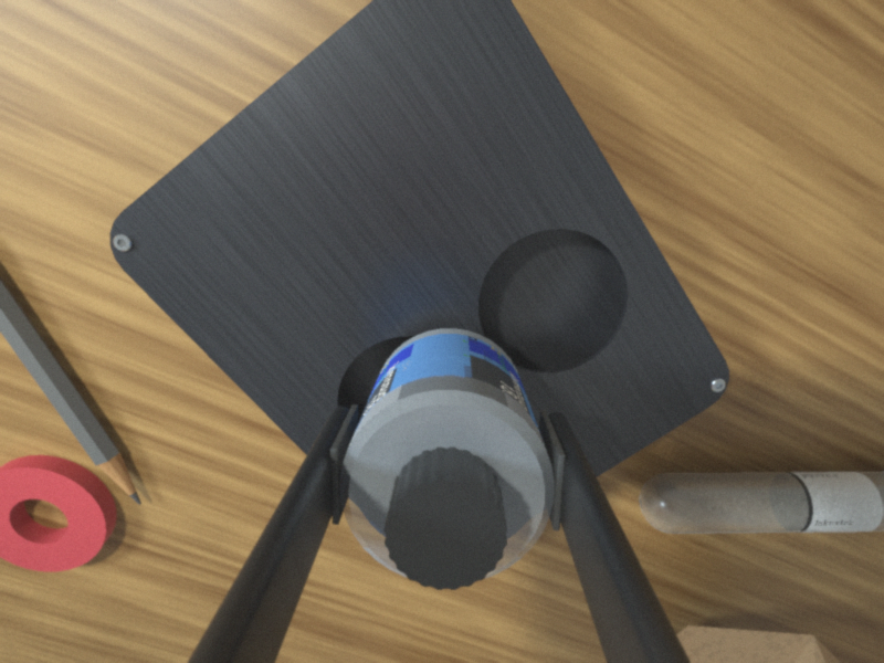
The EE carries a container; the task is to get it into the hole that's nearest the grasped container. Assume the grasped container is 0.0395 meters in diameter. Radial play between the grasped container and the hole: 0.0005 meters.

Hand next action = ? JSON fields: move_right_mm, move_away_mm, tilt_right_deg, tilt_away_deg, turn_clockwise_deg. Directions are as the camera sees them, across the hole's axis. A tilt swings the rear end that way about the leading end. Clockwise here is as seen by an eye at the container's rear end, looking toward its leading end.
{"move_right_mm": -10.9, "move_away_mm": 3.5, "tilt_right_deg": 4, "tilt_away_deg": 7, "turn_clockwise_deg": 0}
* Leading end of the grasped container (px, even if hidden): x=449, y=397
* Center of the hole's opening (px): x=410, y=403
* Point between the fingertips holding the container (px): x=448, y=439
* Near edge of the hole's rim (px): x=405, y=336
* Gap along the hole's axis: 4.9 mm
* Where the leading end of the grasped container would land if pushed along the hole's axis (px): x=448, y=389
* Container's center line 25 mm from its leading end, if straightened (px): x=456, y=448
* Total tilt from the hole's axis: 8°
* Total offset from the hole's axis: 11.4 mm
